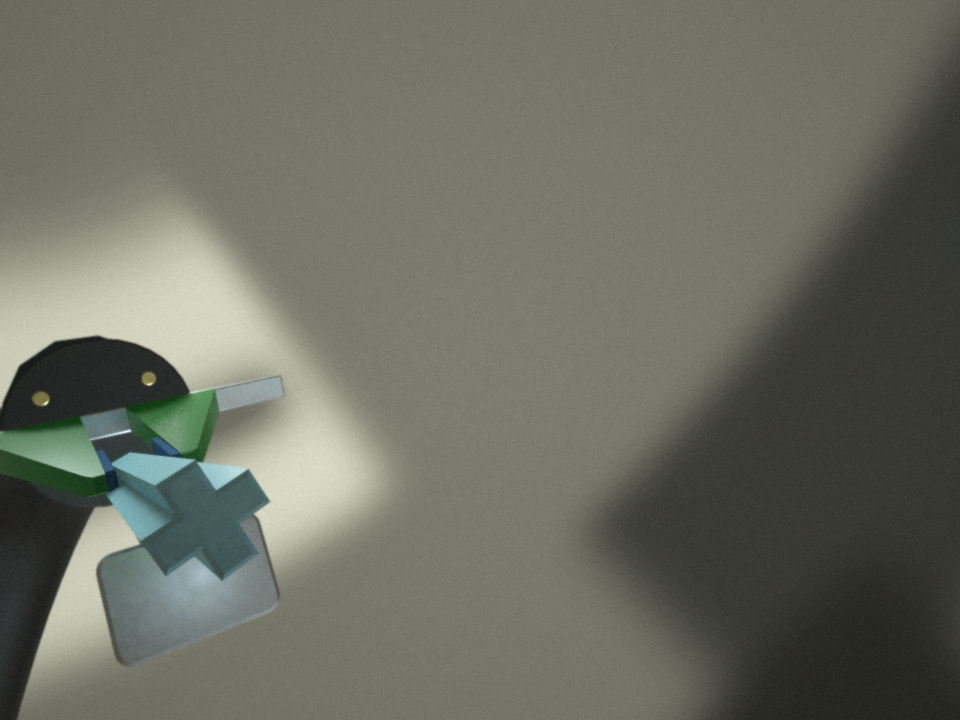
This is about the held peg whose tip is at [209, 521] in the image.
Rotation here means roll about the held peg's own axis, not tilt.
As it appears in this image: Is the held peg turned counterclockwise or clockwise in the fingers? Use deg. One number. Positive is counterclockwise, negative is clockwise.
+19.5
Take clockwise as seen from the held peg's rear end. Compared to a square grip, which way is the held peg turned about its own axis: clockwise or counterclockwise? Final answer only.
clockwise
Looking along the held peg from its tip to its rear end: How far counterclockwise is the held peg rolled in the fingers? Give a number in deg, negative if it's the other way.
+19.5
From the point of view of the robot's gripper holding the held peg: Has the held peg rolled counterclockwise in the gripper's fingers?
no
